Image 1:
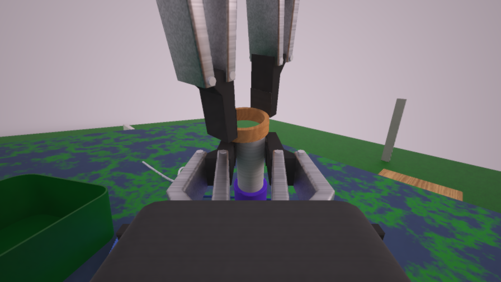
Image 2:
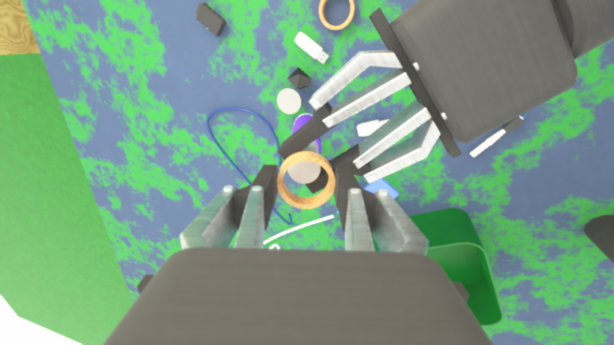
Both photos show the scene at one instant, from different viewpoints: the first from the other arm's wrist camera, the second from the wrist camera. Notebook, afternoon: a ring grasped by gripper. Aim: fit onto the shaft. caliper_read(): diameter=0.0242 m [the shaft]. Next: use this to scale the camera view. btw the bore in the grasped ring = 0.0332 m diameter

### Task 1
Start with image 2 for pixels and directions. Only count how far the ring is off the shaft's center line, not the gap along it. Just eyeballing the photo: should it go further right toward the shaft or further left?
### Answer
It should go further left.
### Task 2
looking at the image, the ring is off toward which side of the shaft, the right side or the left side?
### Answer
the right side
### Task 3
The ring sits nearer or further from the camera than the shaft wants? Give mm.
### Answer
Further, 6 mm.
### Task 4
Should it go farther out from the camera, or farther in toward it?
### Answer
Farther in toward the camera, 6 mm.
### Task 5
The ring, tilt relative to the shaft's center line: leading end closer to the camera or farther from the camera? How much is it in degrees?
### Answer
0°
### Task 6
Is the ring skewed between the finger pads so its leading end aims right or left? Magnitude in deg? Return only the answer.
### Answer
1° left
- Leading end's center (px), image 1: (243, 129)
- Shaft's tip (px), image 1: (250, 134)
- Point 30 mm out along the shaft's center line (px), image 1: (250, 99)
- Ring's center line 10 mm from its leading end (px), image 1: (243, 118)
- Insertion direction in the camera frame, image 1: [0.00, 0.85, 0.53]
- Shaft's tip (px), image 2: (304, 168)
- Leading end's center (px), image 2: (306, 177)
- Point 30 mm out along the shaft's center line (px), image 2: (303, 185)
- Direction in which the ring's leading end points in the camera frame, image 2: [-0.01, -0.38, 0.93]
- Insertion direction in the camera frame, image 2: [0.01, -0.37, 0.93]
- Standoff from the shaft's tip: 3 mm
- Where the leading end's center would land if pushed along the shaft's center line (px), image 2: (306, 175)
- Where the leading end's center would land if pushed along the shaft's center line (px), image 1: (243, 133)
